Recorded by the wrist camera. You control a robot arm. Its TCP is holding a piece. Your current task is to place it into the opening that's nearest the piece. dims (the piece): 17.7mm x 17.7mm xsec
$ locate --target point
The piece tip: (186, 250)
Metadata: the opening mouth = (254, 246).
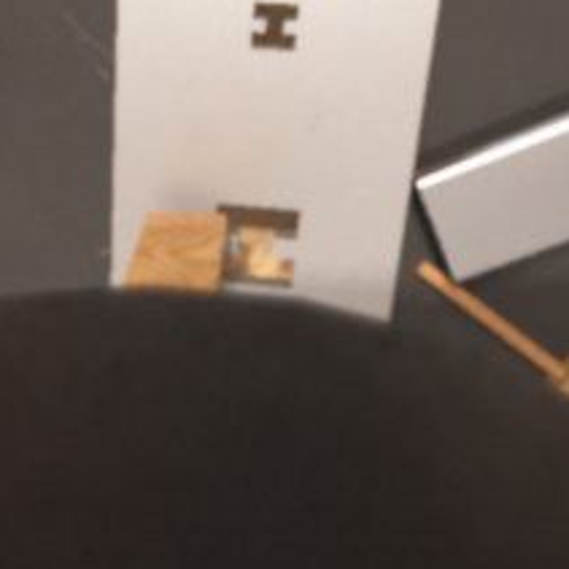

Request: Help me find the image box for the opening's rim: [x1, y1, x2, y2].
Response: [211, 203, 299, 288]
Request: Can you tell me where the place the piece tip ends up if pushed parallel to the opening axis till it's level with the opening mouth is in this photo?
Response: (191, 238)
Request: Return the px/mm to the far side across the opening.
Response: 4.1
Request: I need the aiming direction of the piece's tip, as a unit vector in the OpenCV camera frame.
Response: [0.12, -0.44, 0.89]
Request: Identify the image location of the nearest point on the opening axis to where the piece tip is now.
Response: (252, 258)
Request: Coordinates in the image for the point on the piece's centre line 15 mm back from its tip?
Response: (181, 274)
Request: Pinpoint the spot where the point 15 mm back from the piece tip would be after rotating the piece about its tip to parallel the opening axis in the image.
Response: (177, 273)
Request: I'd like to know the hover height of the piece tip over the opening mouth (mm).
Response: 8.5
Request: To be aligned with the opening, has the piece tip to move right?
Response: yes
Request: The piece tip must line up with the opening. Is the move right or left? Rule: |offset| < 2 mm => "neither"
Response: right
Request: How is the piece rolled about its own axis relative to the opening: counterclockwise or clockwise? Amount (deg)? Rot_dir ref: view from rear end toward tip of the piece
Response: 2° counterclockwise
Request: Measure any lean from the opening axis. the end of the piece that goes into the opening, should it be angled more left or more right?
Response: right
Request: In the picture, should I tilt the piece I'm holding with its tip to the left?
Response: No
